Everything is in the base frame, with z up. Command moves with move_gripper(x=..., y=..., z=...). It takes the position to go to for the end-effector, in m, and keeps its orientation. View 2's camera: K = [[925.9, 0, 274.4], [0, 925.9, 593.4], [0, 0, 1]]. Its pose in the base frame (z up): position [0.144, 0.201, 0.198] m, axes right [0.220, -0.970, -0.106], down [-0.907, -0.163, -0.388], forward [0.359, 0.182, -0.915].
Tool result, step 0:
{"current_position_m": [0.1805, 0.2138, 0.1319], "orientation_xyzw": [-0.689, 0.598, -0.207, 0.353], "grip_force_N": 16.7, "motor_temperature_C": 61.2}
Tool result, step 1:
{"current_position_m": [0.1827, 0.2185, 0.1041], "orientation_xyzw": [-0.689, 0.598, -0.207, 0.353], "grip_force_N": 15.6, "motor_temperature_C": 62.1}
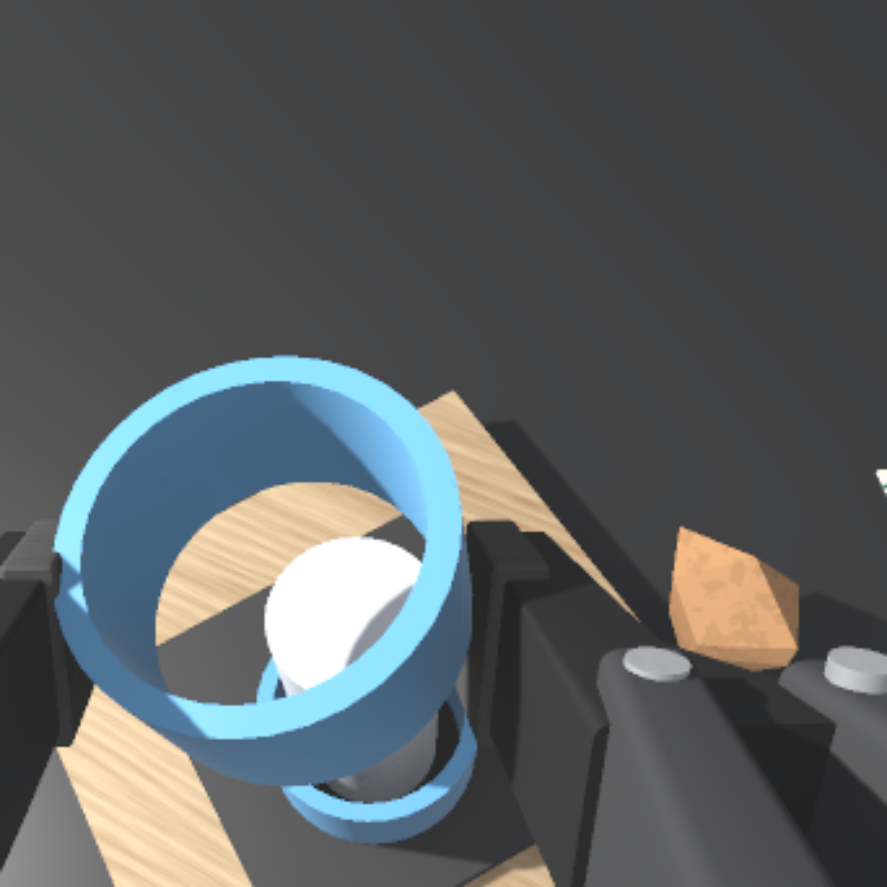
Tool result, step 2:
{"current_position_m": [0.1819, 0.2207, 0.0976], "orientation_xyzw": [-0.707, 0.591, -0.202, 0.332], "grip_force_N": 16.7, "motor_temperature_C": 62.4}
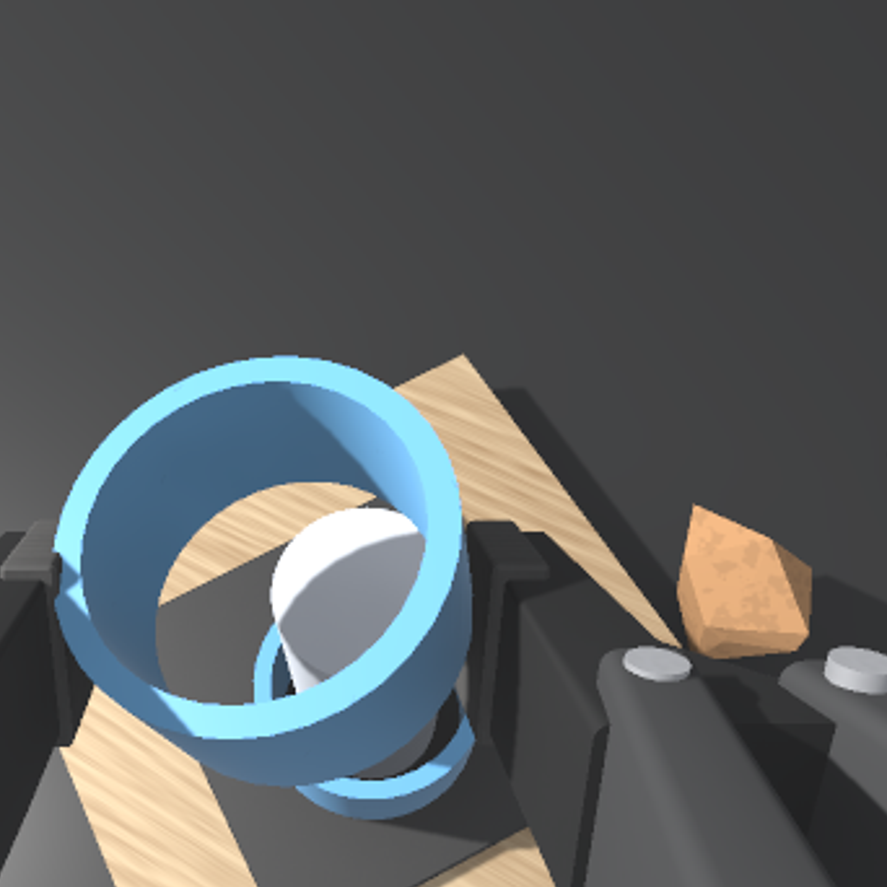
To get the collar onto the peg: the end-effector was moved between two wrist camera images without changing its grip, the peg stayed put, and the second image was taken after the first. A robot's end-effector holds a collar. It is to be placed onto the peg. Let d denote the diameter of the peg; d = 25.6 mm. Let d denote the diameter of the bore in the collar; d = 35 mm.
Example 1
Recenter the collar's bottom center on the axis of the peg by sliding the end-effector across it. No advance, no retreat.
move_gripper(x=0.1926, y=0.2147, z=0.0976)

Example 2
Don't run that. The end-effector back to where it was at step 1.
move_gripper(x=0.1827, y=0.2185, z=0.1041)

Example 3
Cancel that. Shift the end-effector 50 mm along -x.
move_gripper(x=0.1319, y=0.2207, z=0.0976)
